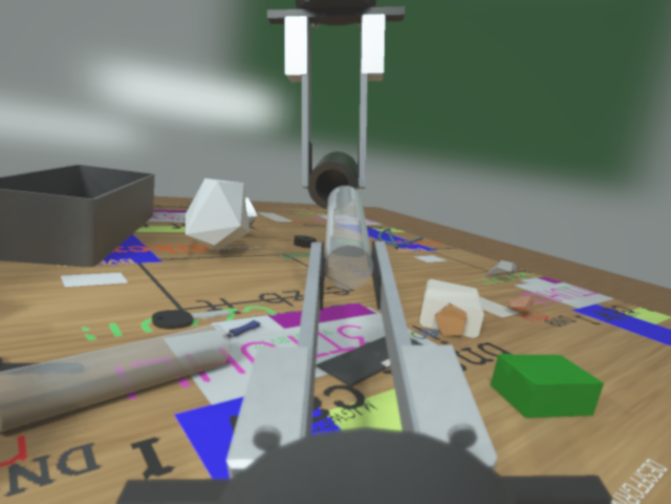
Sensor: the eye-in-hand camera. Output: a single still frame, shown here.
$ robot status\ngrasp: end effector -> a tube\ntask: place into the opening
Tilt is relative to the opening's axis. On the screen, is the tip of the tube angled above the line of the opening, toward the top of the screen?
Yes
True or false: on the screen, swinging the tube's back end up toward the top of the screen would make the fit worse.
False
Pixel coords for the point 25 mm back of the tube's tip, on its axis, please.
[345, 215]
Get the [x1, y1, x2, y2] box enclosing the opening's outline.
[315, 169, 348, 202]
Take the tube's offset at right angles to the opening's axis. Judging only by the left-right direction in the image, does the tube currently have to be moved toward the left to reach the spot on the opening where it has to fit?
Yes
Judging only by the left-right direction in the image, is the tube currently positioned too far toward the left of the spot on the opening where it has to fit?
No
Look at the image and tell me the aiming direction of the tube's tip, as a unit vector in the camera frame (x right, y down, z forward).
[0.00, -0.42, 0.91]
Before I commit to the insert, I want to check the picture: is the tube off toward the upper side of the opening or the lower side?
It's off toward the lower side in the picture.
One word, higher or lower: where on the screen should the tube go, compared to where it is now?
higher
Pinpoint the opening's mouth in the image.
[332, 186]
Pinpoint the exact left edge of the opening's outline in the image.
[315, 186]
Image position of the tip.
[344, 202]
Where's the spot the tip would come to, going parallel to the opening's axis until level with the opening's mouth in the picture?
[347, 193]
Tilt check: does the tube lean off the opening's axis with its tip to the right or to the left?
left
